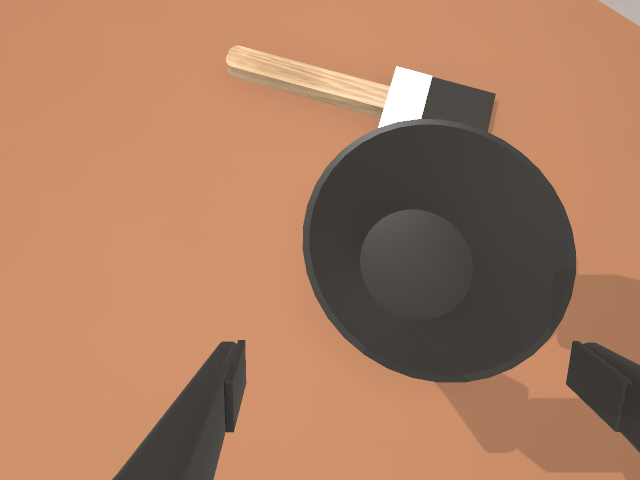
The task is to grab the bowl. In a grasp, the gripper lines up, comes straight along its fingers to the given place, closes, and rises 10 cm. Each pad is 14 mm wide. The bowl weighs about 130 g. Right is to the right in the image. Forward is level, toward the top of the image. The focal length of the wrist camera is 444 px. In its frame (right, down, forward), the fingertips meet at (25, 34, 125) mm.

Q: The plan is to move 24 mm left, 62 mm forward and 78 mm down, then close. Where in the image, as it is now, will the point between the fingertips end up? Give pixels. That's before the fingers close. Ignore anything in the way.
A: (317, 234)

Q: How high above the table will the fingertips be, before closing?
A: 65 mm

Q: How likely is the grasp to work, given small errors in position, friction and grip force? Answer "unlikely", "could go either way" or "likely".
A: unlikely

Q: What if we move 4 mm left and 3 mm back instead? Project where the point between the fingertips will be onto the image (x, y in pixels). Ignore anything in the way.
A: (395, 372)

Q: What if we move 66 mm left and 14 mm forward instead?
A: (176, 311)

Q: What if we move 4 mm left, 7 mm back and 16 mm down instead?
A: (385, 386)

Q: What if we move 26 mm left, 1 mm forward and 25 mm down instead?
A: (314, 361)
